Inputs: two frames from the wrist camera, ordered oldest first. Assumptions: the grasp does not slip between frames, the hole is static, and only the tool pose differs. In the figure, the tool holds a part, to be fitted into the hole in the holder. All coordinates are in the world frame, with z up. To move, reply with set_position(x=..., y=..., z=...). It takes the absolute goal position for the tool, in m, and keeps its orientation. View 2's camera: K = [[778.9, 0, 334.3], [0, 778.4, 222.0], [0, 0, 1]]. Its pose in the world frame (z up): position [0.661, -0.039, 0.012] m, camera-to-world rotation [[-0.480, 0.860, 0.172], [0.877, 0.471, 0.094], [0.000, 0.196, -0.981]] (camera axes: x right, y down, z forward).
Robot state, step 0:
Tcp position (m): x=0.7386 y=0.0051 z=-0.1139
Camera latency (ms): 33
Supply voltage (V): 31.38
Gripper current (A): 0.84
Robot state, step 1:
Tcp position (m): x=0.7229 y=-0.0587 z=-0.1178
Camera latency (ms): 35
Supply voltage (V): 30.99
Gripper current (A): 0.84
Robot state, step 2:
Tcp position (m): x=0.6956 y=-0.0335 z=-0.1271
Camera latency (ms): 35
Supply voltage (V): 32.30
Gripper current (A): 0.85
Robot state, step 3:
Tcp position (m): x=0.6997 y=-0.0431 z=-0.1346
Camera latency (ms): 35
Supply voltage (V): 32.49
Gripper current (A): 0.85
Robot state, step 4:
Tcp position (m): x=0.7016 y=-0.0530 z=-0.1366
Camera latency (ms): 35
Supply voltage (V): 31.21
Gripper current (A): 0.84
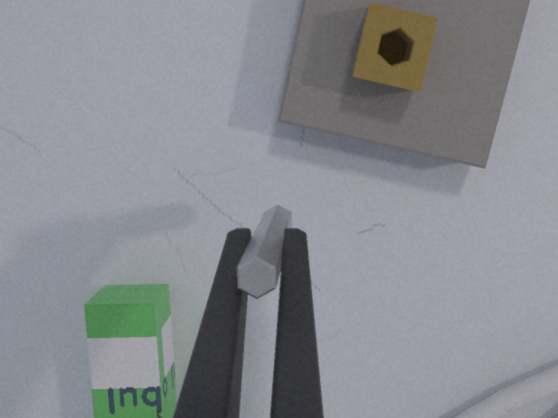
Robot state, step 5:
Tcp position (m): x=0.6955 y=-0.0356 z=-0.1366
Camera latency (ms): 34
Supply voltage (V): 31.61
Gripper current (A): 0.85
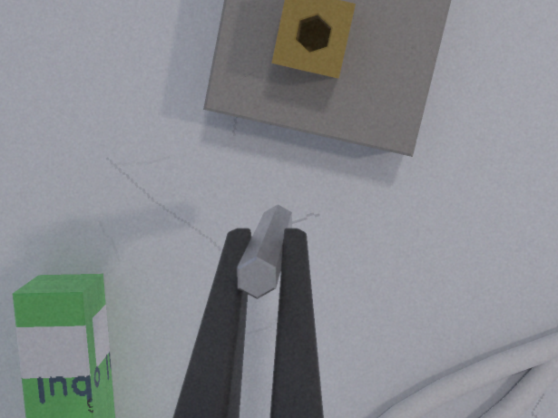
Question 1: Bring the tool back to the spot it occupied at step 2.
set_position(x=0.6956, y=-0.0335, z=-0.1271)
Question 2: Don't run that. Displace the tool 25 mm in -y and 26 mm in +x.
set_position(x=0.7215, y=-0.0606, z=-0.1366)
